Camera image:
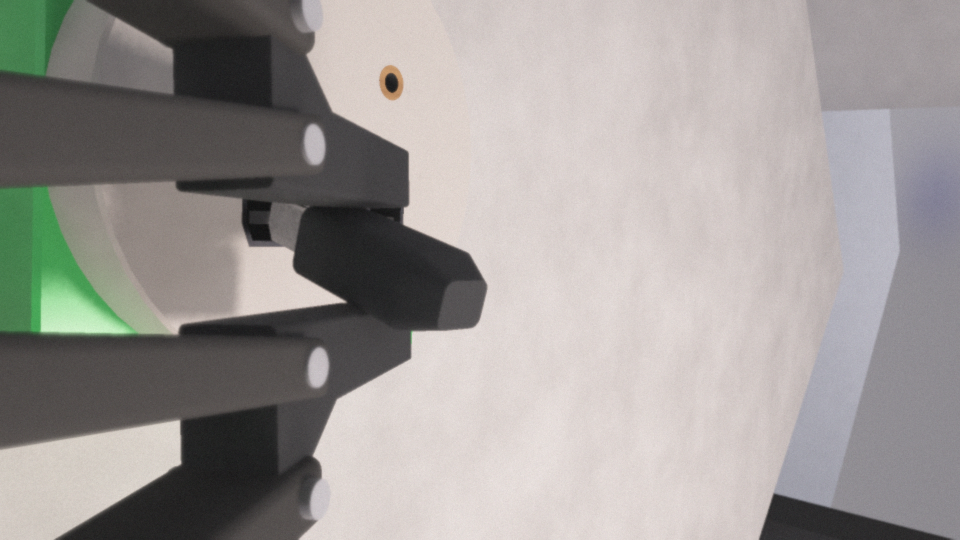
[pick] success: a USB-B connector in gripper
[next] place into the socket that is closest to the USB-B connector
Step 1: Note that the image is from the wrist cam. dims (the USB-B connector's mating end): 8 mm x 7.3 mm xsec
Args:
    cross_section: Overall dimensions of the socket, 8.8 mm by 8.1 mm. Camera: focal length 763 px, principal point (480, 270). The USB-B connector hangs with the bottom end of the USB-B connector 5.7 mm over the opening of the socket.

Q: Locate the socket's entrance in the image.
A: (268, 217)

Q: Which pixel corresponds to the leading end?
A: (289, 219)

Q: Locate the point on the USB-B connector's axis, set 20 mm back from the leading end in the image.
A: (361, 255)

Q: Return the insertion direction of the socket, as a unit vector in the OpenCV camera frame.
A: [-0.79, -0.09, 0.60]

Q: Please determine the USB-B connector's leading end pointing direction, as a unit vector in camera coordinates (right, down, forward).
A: [-0.71, -0.31, 0.63]

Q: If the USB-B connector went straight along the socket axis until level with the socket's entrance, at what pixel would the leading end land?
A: (268, 217)

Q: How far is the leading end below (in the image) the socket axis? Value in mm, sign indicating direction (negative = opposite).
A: 0.0

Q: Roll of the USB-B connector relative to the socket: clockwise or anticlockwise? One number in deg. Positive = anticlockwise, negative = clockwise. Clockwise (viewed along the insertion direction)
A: 0

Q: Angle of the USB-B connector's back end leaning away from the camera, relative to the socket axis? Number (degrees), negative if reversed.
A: -4

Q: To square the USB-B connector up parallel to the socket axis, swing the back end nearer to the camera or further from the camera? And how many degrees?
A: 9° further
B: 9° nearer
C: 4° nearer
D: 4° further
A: D
